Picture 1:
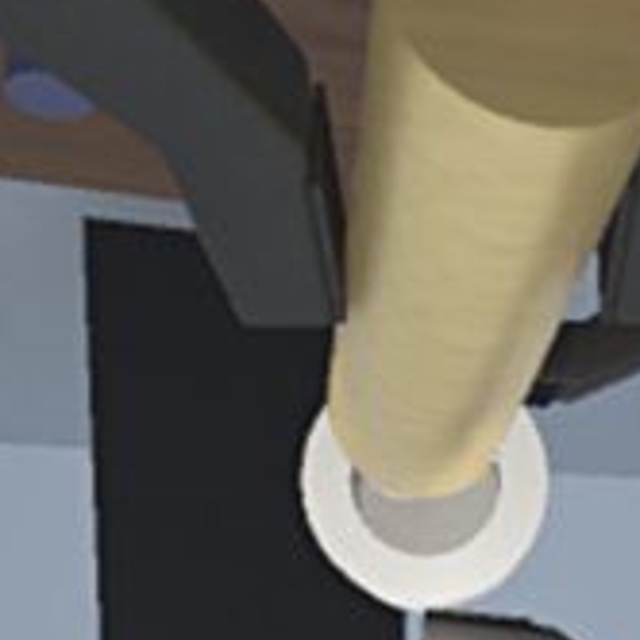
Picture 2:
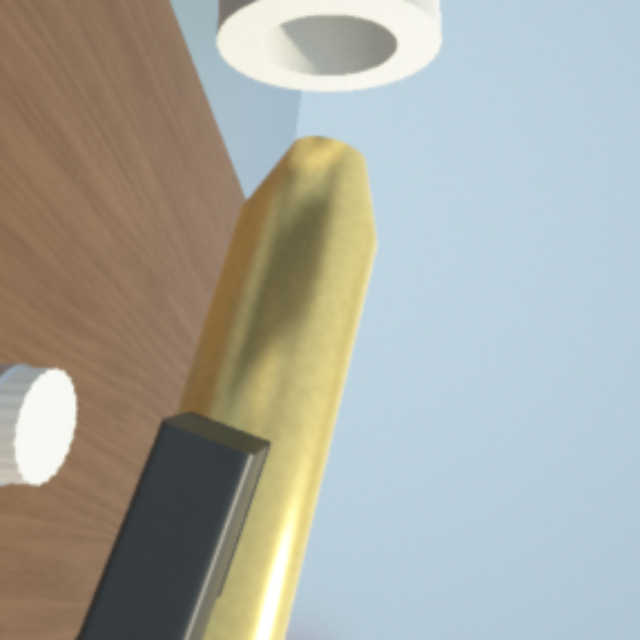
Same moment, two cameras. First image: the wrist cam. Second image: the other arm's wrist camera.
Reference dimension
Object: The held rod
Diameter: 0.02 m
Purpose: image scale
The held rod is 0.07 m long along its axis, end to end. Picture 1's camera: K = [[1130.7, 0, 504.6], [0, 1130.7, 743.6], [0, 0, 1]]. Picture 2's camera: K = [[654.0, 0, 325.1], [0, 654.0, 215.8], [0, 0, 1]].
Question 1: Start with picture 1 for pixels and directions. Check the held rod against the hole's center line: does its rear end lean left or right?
right

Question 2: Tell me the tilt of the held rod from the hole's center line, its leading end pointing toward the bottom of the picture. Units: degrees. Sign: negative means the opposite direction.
+14

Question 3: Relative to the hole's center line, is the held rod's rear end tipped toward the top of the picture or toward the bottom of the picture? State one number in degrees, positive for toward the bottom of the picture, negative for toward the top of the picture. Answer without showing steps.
-14

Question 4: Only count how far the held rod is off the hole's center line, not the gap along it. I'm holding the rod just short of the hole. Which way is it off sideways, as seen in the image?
Left.

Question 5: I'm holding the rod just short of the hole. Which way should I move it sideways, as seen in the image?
Right.
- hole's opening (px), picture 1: (425, 480)
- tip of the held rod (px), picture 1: (405, 456)
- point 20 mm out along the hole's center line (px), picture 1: (418, 453)
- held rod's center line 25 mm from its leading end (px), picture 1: (434, 353)
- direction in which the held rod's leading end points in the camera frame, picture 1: [-0.20, 0.17, 0.96]
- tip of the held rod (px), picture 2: (329, 155)
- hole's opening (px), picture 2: (329, 48)
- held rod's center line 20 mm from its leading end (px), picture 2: (293, 282)
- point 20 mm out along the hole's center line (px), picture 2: (330, 177)
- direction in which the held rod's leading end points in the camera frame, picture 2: [0.25, -0.91, 0.34]
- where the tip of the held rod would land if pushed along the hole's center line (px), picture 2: (328, 53)
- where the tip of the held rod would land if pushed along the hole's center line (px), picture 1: (412, 478)

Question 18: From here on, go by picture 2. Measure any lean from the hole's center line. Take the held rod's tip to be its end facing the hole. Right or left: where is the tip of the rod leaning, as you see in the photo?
right

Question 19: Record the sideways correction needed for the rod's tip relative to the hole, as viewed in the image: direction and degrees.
Left, 15°
